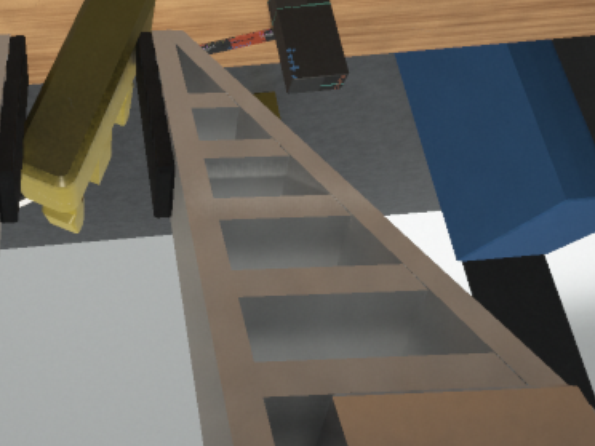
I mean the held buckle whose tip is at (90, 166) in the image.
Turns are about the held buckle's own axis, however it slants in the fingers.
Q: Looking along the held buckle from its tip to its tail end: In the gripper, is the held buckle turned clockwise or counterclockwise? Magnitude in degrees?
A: counterclockwise, 24°

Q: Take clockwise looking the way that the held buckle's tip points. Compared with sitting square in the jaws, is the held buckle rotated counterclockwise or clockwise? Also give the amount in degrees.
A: clockwise, 24°

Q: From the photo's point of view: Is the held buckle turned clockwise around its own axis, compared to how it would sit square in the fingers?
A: yes

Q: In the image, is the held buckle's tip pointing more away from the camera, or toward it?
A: away
